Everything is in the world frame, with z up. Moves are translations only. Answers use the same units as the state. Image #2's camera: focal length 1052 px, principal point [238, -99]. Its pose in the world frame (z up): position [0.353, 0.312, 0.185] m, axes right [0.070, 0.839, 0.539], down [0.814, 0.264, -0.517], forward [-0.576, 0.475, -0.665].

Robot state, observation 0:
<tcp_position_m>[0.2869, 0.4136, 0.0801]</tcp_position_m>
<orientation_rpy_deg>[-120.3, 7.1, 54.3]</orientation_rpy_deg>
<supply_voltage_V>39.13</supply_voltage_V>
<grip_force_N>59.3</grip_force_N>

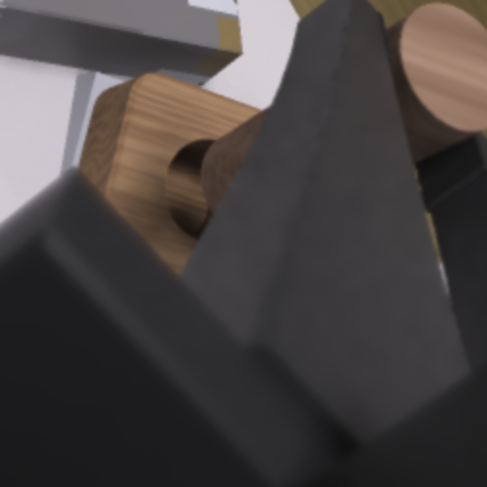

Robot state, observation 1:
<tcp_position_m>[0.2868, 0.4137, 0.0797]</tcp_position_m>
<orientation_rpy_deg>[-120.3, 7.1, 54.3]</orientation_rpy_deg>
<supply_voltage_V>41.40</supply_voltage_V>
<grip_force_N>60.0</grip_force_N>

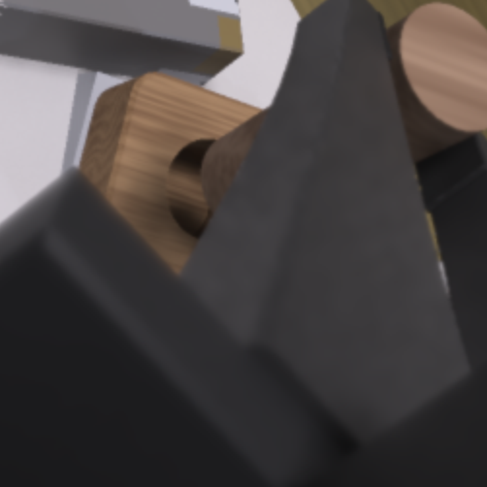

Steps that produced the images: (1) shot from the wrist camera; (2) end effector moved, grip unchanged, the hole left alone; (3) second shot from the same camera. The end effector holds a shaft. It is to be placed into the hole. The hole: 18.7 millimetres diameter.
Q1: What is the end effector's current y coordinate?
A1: 0.4137

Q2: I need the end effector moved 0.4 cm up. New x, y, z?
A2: [0.2868, 0.4137, 0.0837]

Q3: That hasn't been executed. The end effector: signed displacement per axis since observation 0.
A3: [-0.0001, 0.0001, -0.0004]

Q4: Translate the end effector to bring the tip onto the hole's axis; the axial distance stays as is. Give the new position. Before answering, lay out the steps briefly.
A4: Now at [0.2868, 0.4137, 0.0797]
Move by [0.0000, 0.0001, 0.0000]
x: 0.2868 + 0.0000 = 0.2868
y: 0.4137 + 0.0001 = 0.4138
z: 0.0797 + 0.0000 = 0.0797
Final answer: [0.2868, 0.4138, 0.0797]
